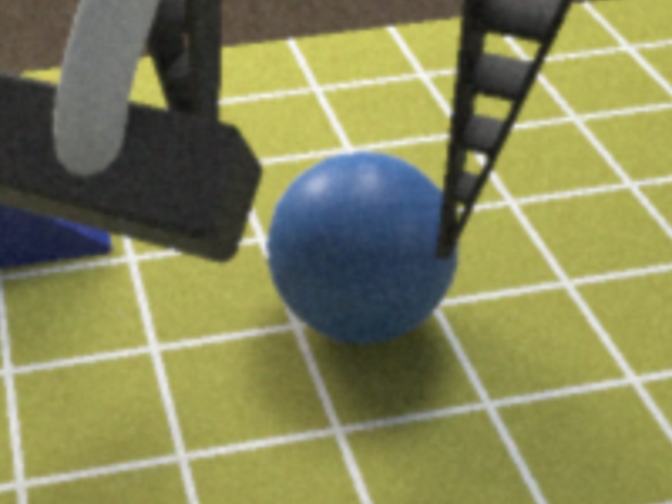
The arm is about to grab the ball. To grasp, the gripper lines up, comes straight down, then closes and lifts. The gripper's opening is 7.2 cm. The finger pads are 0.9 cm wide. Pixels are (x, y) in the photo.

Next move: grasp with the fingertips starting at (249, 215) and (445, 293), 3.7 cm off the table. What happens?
It's held firmly, and lifts cleanly.
